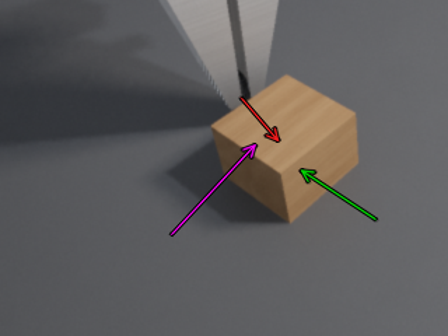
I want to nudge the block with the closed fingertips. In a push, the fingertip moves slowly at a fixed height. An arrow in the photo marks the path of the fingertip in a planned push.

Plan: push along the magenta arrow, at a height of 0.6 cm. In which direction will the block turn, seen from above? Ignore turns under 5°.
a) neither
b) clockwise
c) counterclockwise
b
